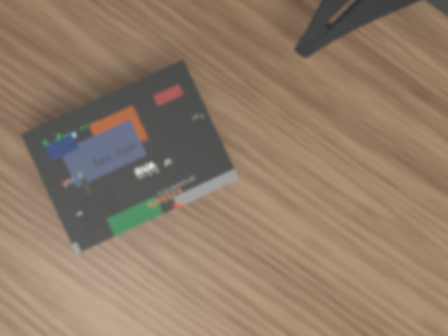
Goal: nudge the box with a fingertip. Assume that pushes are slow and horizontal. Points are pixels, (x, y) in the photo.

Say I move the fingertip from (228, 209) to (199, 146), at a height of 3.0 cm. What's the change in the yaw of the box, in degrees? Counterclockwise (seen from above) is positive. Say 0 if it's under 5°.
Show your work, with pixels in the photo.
In the photo, it goes mostly up.
The center of mass is at (127, 158).
The push's line passes right of the center of mass.
Pushing up, right of the center of mass, turns it counterclockwise.
Answer: 26
